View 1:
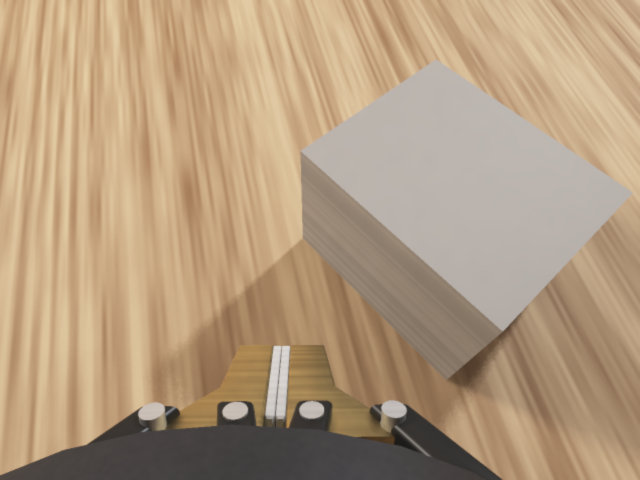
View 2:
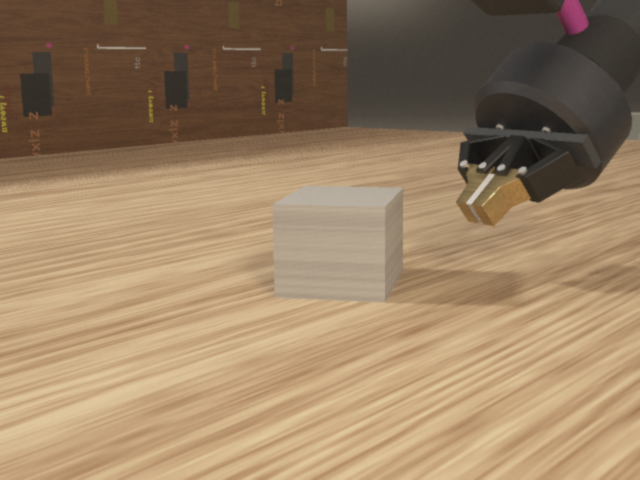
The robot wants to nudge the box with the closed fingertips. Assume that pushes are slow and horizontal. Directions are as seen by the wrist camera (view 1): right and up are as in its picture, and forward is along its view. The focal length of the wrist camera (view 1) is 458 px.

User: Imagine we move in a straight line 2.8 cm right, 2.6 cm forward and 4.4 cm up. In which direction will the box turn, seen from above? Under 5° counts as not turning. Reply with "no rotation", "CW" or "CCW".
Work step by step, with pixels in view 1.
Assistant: The push goes from (282, 373) to (382, 199).
In view 1, it goes mostly up.
The center of mass is at (441, 219). Projected to the push's height, it's at (454, 191).
The push's line passes left of the center of mass.
Pushing up, left of the center of mass, turns it clockwise.
Answer: CW

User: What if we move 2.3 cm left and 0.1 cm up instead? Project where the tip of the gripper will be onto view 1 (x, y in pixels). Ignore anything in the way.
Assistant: (188, 370)
